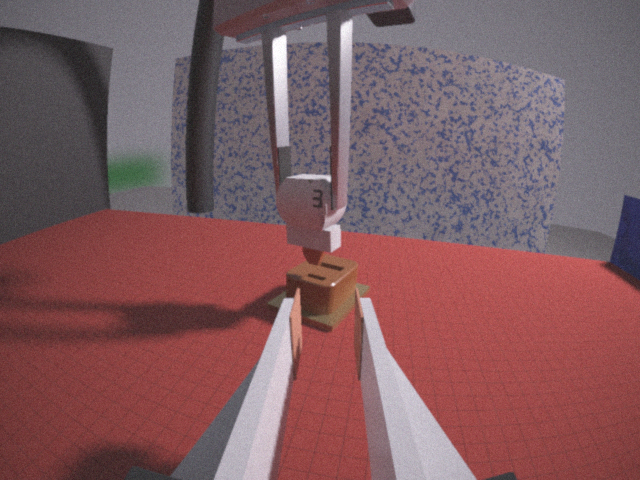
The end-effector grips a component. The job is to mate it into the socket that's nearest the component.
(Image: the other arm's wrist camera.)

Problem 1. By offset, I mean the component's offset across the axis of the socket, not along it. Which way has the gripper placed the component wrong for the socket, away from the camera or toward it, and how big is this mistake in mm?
Away from the camera, 2.9 mm.
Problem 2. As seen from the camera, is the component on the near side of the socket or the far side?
far
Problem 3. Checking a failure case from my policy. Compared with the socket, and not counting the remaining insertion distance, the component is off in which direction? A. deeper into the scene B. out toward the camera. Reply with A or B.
A
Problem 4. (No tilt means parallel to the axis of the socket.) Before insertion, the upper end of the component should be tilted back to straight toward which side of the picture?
Right
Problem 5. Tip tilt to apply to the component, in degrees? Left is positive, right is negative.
+5°
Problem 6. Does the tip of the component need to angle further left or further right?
Further left
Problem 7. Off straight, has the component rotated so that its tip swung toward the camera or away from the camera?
Away from the camera
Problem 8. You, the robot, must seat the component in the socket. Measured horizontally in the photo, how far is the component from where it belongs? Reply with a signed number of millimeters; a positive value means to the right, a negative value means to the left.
-1.7 mm
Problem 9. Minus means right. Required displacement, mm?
-1.7 mm
